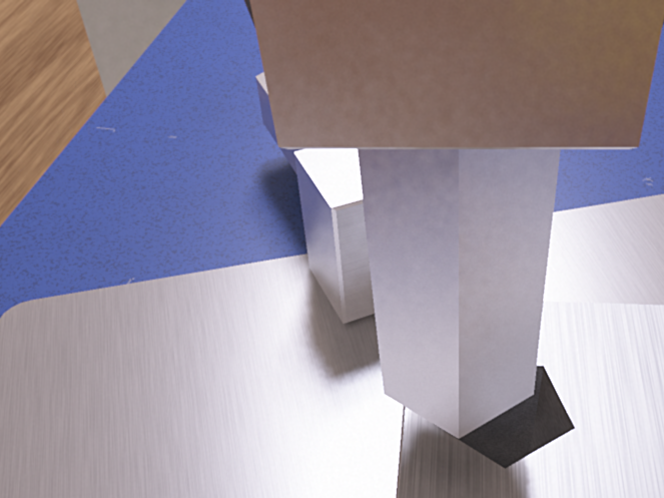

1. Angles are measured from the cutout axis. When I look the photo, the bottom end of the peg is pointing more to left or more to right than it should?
right

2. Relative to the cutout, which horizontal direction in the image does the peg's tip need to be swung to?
Left

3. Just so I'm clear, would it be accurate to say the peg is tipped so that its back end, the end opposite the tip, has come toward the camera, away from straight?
Yes

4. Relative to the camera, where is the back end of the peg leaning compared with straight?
Toward the camera

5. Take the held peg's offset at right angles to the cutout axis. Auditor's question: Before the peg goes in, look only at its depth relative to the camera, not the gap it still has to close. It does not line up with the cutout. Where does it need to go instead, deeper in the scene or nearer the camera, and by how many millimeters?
Deeper in the scene, 3.5 mm

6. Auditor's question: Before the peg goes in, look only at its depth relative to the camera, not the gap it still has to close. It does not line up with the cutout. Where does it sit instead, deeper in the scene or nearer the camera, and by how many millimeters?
Nearer the camera, 3.5 mm

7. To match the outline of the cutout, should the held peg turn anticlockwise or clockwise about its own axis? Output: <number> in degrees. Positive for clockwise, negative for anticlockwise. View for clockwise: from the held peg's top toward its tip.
1.0
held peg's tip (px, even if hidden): (458, 378)
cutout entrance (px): (503, 407)
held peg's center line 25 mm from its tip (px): (458, 297)
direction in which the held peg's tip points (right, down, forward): [0.00, 0.66, 0.75]
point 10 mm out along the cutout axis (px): (506, 379)
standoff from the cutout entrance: 13.1 mm
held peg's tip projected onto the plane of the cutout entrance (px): (456, 415)
